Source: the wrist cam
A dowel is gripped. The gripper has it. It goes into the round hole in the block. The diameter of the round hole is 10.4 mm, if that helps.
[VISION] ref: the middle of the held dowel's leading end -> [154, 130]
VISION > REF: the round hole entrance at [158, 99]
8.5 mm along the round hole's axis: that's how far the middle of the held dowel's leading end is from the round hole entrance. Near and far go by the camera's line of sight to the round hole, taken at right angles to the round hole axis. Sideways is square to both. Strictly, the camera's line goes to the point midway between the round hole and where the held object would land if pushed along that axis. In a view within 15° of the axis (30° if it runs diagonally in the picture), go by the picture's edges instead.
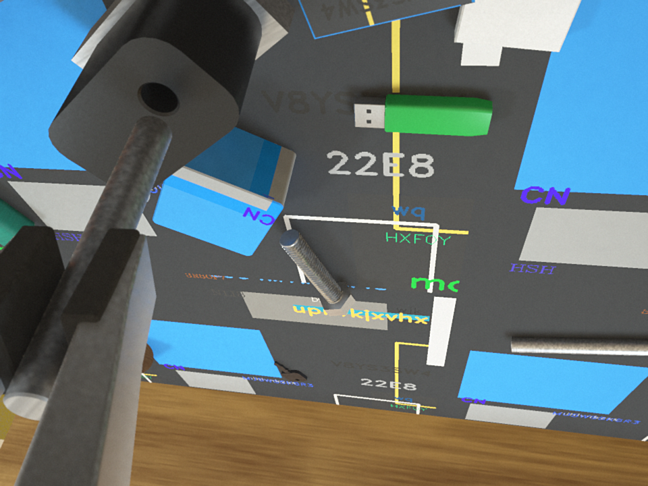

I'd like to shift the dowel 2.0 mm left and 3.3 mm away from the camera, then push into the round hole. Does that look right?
No. That move goes the wrong way. Tilt the dowel's rear end 7° away from the camera, pivoting on its tip. Shift the dowel 2.0 mm left and 3.3 mm towards the camera. Then guide it straight in.
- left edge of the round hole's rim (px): [140, 91]
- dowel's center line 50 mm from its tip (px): [94, 266]
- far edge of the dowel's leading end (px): [149, 142]
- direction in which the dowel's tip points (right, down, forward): [0.05, -0.73, 0.68]
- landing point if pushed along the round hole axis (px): [162, 110]
